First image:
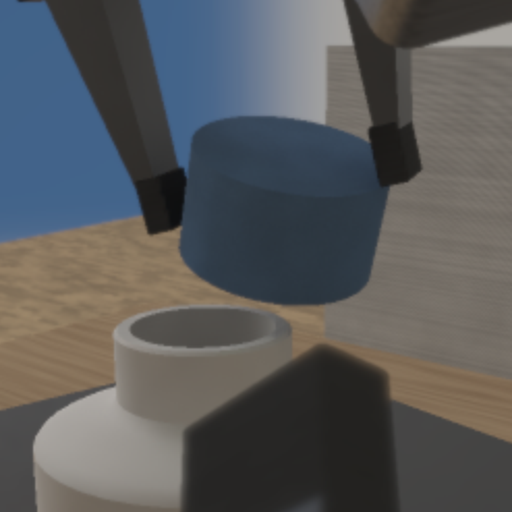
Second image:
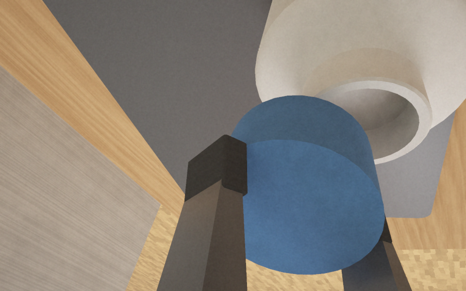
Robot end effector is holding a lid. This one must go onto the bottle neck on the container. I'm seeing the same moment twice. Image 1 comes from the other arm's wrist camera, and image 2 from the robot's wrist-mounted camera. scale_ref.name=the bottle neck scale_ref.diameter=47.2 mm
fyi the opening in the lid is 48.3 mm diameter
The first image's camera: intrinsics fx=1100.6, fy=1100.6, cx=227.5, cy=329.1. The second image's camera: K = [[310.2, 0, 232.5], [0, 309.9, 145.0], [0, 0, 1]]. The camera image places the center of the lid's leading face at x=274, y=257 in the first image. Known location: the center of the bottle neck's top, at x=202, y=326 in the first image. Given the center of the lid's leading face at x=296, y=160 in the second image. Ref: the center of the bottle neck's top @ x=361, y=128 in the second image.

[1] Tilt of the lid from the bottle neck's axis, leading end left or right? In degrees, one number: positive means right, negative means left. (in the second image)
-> 0

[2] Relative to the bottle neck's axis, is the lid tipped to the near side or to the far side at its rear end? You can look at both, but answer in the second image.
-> Near side

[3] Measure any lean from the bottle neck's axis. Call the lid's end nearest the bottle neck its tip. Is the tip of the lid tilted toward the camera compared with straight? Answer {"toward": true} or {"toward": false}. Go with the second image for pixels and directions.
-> {"toward": false}
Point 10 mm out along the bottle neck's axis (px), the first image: x=201, y=289
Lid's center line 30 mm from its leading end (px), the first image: x=292, y=154
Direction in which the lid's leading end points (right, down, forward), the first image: [-0.13, 0.85, 0.51]
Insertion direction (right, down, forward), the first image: [0.02, 0.96, 0.28]
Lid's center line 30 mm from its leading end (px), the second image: x=287, y=215
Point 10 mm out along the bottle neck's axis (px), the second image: x=362, y=148
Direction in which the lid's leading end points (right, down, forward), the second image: [0.25, -0.51, 0.82]
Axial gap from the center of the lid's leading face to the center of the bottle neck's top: 15.4 mm
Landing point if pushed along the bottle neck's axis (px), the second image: x=299, y=131
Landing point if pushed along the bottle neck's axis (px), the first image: x=275, y=312
